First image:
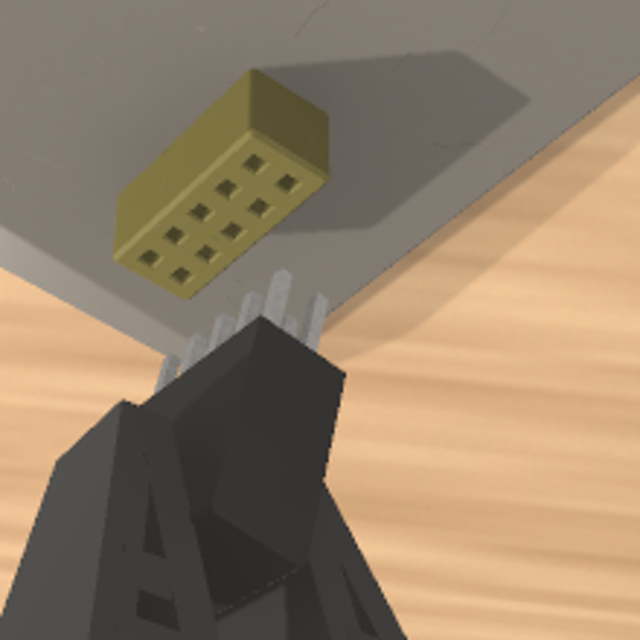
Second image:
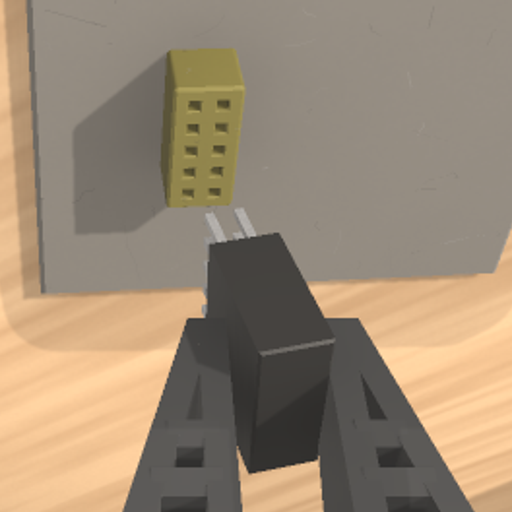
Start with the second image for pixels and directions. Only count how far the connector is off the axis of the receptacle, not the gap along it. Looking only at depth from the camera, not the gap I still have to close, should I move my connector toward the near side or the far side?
Toward the near side.

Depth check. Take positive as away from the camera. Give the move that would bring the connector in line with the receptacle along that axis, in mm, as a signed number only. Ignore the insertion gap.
-4

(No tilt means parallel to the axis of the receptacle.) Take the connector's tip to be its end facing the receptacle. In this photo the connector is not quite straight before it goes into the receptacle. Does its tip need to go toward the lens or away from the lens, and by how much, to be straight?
Toward the lens, 4°

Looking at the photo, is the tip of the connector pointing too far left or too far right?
It's pointing too far left.
